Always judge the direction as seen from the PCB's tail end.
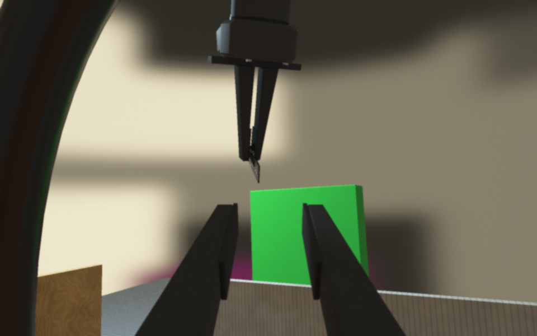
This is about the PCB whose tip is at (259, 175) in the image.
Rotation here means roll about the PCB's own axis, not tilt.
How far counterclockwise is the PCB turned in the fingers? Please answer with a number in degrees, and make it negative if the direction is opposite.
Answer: -15

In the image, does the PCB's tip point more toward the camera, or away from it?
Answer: toward
